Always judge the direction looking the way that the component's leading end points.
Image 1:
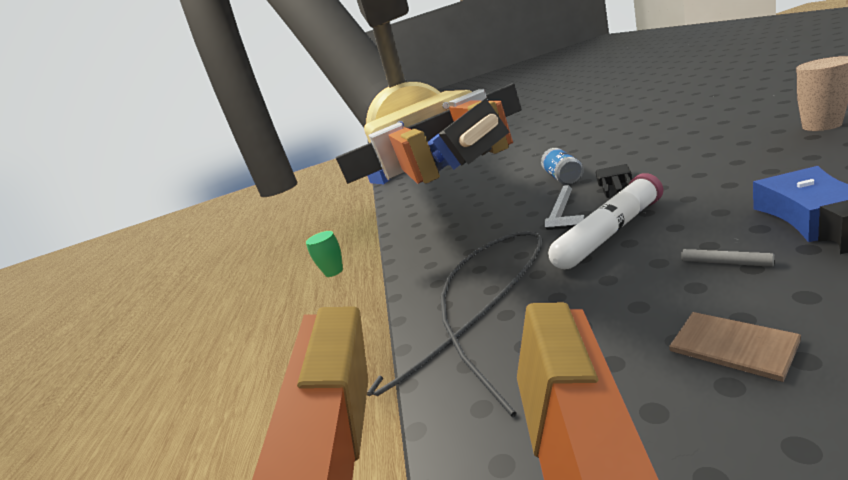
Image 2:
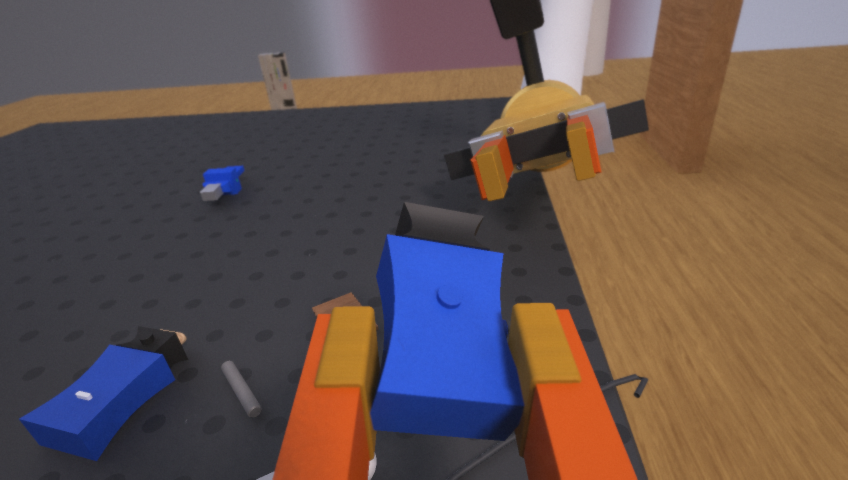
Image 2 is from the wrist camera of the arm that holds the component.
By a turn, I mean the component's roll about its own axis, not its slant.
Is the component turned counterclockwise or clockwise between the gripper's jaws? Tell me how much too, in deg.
15 degrees clockwise
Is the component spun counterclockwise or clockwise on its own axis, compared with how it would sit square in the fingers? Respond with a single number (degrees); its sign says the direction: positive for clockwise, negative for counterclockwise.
15
